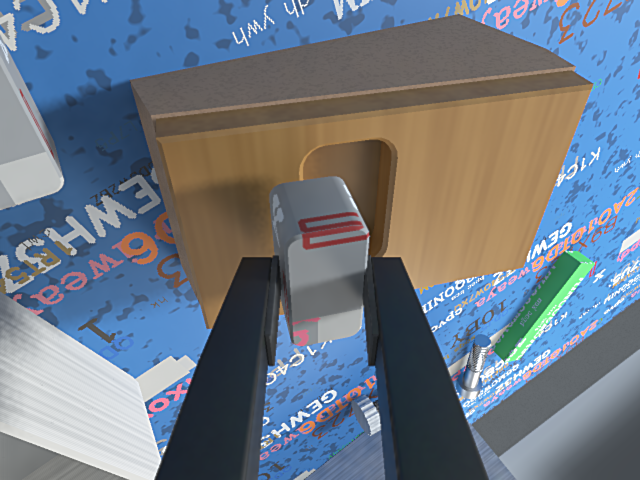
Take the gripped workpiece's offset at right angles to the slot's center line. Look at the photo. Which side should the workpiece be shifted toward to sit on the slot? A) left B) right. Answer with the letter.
B
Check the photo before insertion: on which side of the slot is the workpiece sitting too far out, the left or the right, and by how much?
The left, 12 mm
